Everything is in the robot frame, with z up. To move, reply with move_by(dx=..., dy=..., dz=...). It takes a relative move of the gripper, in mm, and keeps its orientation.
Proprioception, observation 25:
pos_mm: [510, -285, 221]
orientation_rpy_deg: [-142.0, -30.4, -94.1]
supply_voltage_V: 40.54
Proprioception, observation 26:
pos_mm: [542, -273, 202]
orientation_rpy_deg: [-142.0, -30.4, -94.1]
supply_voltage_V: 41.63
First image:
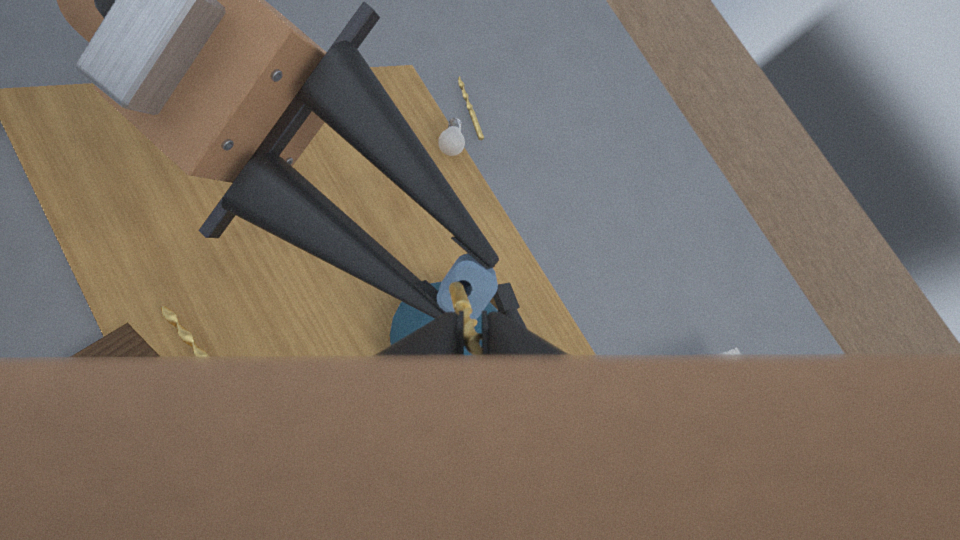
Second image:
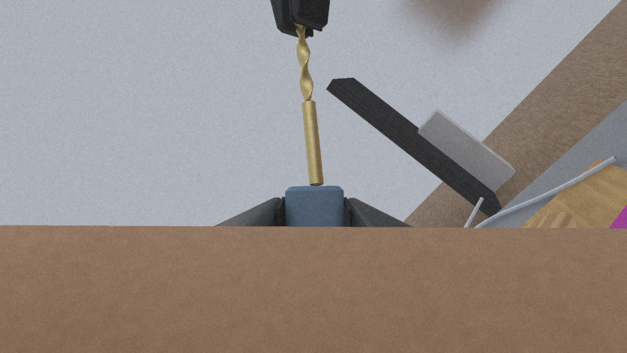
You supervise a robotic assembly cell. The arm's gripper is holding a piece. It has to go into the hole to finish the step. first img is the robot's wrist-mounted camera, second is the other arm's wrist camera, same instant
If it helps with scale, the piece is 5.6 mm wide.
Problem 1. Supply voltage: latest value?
41.63 V
